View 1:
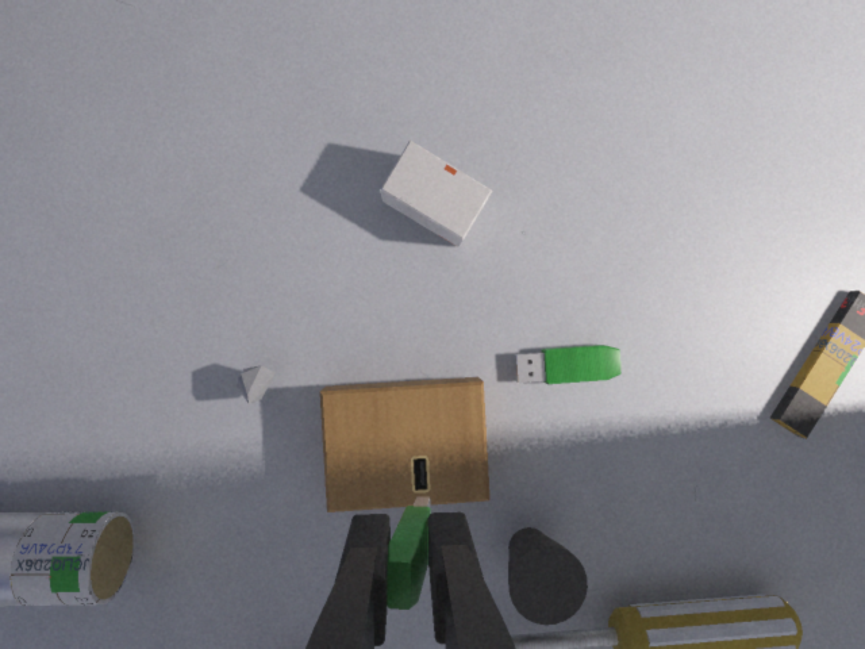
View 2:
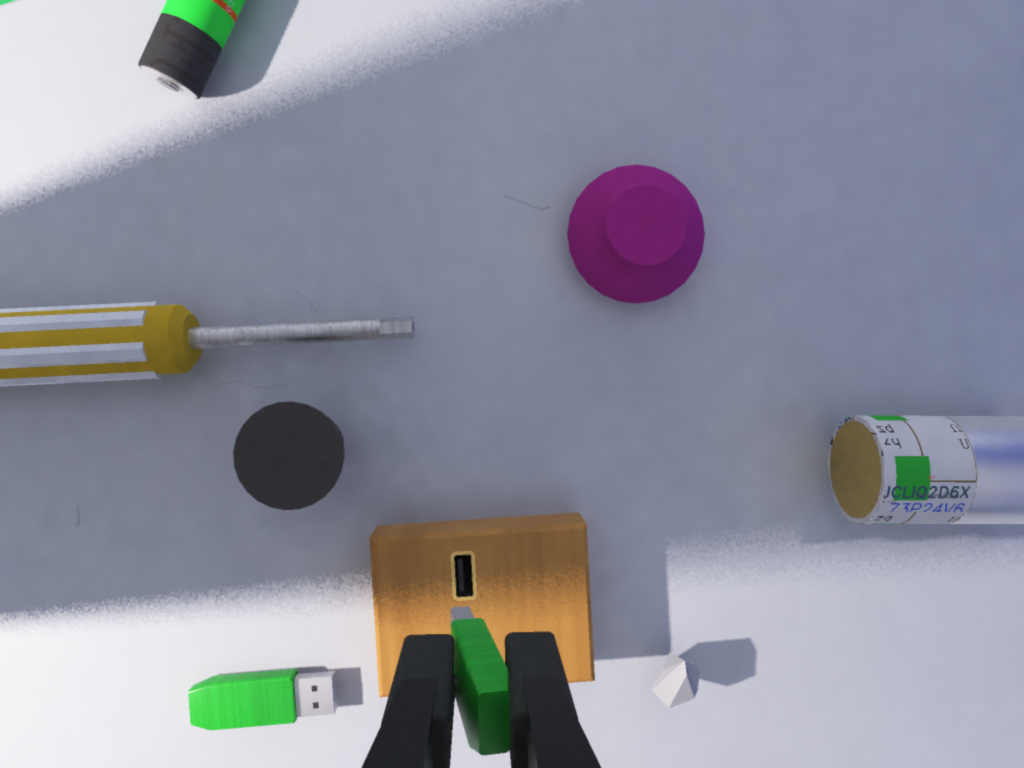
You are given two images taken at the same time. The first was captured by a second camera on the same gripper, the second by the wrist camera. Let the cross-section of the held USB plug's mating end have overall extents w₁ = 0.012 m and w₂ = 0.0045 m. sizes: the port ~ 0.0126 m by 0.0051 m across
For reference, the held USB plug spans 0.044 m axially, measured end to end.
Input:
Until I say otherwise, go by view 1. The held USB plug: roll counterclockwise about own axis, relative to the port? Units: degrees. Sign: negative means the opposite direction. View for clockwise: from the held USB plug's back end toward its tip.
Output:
-3

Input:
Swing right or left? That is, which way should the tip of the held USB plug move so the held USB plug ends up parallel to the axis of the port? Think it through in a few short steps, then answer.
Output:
Tip at (423, 515)
30 mm back along its center line: (408, 558)
If it were straight, that would be at (427, 559)
The difference has a component of 18.5 px left
At about 3.91 px/mm, that's 18.5 / 3.91 = 4.7 mm
Its back end leans asin(4.7 / 30) = 9° that way, so its tip points right
Answer: Left
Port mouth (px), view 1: (420, 474)
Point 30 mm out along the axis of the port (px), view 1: (422, 500)
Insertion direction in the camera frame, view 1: [-0.05, -0.02, 1.00]
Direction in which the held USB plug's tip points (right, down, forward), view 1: [0.11, -0.01, 0.99]
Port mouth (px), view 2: (463, 575)
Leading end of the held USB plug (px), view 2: (460, 631)
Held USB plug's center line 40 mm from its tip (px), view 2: (490, 712)
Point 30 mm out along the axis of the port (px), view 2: (461, 609)
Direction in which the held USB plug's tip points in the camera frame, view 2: [-0.20, -0.02, 0.98]
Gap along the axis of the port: 45.0 mm
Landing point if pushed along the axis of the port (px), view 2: (463, 576)
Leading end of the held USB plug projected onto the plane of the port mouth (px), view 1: (420, 473)
